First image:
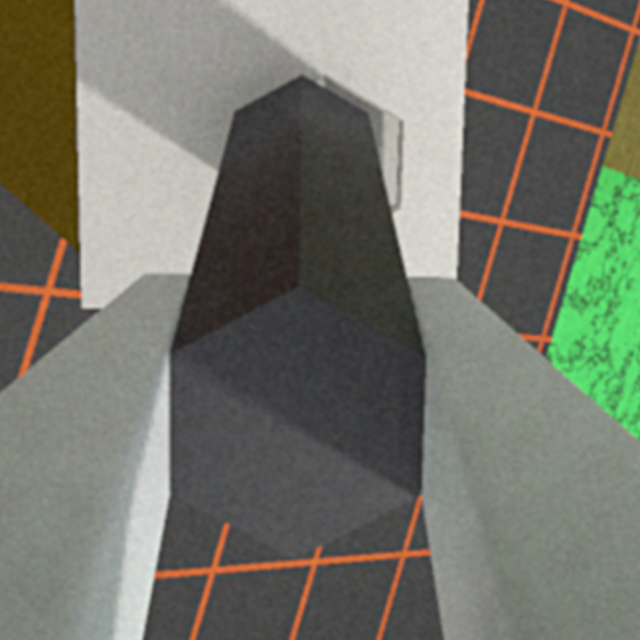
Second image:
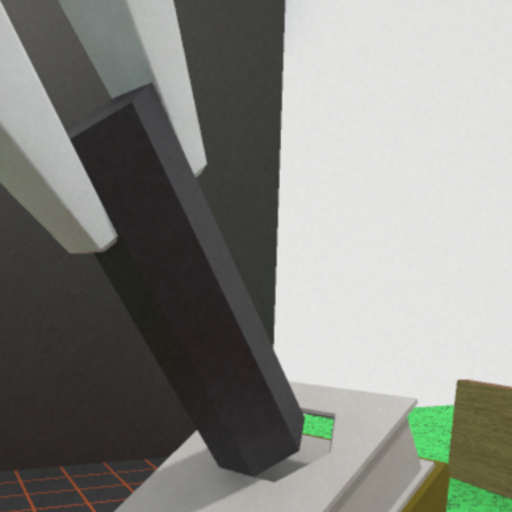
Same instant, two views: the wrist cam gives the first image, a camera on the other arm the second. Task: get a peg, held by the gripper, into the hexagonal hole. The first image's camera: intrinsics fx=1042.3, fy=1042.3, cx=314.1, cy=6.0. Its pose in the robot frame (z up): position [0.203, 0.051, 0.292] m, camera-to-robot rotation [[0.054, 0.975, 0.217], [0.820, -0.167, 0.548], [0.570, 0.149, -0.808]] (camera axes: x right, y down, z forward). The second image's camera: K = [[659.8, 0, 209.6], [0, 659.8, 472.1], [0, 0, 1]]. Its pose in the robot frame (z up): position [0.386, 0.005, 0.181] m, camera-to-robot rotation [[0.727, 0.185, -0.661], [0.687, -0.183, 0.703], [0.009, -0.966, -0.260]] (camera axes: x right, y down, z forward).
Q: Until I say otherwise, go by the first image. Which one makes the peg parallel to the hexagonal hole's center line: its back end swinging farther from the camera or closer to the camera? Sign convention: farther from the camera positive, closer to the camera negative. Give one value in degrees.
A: 1
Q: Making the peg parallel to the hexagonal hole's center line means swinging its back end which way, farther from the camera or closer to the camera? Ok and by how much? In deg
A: farther, 1 degree
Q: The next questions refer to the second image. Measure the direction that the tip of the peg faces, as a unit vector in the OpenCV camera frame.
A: [0.42, 0.71, 0.56]
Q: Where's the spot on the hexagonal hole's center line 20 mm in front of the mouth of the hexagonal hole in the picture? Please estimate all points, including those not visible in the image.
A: (258, 386)
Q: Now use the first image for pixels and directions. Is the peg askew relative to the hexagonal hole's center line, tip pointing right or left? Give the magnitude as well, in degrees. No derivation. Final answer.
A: right, 2 degrees
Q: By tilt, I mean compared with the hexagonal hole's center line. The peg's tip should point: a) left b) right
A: a
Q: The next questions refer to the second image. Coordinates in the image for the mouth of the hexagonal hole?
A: (282, 442)
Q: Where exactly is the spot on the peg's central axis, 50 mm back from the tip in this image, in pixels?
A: (183, 292)
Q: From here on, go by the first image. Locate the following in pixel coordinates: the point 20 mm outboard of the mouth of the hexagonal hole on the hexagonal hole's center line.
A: (328, 202)
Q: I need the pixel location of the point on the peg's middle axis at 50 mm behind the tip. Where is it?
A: (299, 255)
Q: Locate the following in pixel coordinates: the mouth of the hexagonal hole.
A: (322, 164)
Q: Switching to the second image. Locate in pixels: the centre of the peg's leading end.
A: (262, 442)
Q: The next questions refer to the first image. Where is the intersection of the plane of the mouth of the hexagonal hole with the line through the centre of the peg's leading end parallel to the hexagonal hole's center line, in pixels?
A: (300, 145)
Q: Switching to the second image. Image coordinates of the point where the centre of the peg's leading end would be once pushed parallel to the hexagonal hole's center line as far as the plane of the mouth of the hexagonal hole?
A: (264, 449)
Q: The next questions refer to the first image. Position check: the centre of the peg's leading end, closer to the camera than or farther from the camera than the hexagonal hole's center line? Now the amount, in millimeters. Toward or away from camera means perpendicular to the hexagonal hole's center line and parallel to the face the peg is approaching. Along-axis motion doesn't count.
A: closer, 4.1 mm
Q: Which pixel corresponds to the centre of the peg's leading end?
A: (300, 149)
